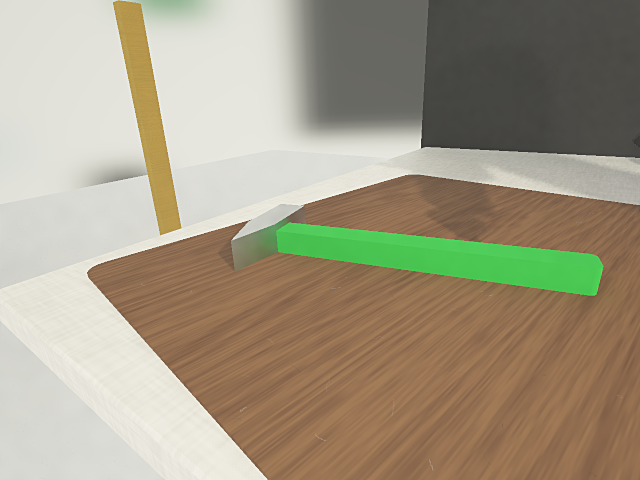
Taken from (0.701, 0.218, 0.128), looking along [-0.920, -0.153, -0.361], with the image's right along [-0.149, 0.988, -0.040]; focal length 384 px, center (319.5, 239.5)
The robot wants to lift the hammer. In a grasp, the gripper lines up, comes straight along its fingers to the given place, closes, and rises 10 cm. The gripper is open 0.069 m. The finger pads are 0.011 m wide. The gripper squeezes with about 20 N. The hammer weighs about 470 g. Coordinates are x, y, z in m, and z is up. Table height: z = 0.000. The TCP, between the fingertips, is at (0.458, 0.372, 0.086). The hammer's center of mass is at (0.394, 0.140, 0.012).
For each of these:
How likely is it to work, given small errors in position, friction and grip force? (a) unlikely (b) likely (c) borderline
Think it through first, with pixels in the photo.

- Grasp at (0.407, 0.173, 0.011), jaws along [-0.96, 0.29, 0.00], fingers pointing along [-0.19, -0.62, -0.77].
Open fingertips: (305, 256) and (340, 228)
Their height above the table: 0.011 m
Way in: clear.
The fingers overlap it by 0.015 m from their tips.
Width at the pads: 0.023 m
Once gripped, the pads press on it head-on.
Weight: about 470 g
Center of mass: (289, 233)
The pads can hold that.
Answer: b
